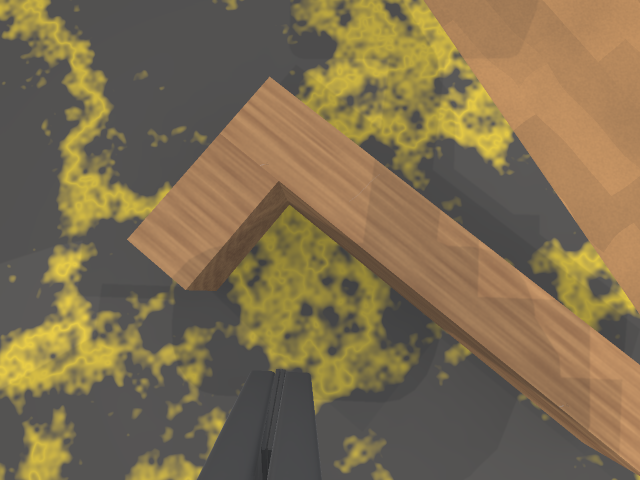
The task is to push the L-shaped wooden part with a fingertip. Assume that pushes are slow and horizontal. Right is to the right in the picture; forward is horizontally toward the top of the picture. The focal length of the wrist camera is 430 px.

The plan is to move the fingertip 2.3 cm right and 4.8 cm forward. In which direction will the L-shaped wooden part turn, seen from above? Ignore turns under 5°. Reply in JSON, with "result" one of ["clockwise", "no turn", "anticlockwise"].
{"result": "clockwise"}
